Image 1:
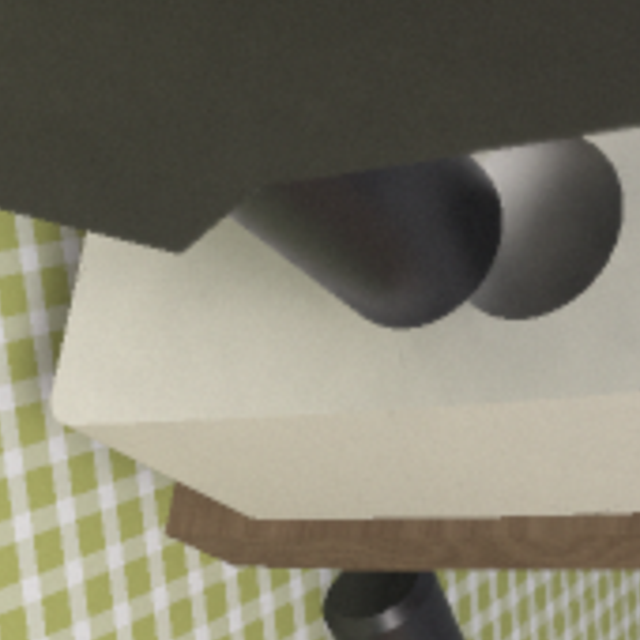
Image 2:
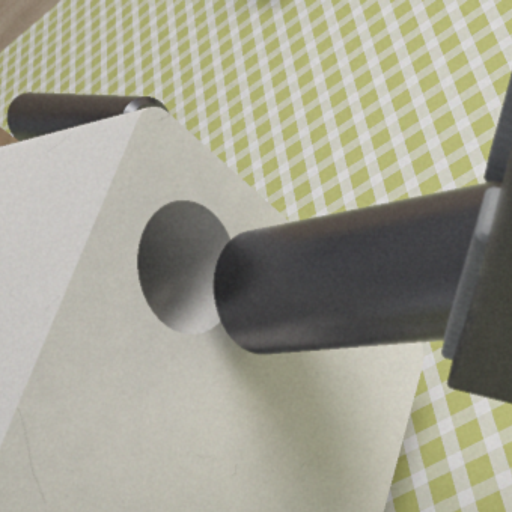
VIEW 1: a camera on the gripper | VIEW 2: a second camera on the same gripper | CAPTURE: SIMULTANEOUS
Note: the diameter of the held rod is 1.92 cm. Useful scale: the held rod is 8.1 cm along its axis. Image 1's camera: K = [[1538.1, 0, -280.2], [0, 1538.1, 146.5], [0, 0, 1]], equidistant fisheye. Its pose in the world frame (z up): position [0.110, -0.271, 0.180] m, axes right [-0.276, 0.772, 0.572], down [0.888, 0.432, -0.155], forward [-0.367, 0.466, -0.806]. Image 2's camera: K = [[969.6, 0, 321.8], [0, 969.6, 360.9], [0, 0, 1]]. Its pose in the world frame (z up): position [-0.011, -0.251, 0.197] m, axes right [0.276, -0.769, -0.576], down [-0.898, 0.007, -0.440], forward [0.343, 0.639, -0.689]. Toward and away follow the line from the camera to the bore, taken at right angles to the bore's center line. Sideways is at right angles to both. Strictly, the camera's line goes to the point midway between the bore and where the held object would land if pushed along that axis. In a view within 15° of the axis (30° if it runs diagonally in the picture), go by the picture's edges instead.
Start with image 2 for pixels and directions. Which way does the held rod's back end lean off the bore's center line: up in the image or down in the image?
up
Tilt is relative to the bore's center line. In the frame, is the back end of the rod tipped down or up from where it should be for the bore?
up
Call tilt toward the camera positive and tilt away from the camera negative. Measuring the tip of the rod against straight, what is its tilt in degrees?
-2°
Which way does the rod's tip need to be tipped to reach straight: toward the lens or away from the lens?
Toward the lens, by 2°.
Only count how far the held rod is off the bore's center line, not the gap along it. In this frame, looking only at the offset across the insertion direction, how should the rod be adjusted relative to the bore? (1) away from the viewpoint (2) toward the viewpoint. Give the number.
2
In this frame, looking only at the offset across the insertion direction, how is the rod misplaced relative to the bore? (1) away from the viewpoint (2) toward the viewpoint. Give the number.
1
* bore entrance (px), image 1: [533, 224]
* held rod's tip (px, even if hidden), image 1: [425, 245]
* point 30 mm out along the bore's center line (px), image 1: [382, 81]
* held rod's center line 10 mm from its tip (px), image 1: [380, 205]
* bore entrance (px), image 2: [189, 267]
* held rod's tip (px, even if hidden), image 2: [251, 293]
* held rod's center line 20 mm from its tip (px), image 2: [349, 280]
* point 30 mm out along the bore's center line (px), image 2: [349, 251]
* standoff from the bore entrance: 2 mm
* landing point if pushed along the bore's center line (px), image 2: [241, 294]
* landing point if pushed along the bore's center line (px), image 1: [434, 253]
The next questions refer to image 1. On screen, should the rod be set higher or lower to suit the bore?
higher
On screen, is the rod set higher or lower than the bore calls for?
lower
